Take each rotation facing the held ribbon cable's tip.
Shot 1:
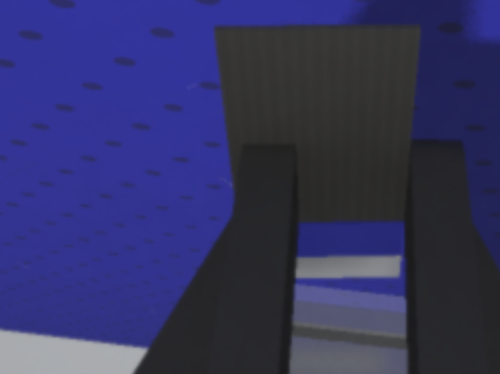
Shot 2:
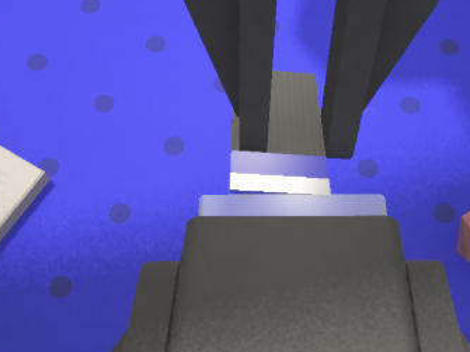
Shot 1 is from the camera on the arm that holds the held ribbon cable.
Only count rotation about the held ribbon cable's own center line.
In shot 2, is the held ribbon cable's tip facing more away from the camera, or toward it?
Toward
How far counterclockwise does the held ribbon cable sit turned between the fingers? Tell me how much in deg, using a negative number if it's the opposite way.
-2.5
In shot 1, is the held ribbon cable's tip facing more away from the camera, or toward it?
Away
